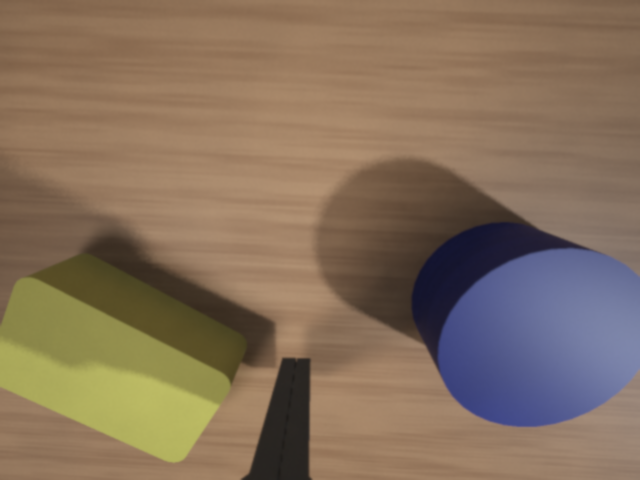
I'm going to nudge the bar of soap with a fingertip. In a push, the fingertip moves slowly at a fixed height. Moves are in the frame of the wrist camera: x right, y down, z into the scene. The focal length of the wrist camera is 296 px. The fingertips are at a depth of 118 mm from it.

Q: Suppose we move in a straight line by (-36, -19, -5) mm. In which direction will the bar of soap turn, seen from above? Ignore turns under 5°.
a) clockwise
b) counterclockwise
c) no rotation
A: b

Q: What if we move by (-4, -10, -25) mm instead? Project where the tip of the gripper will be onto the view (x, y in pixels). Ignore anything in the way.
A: (277, 388)

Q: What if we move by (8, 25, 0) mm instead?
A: (316, 446)
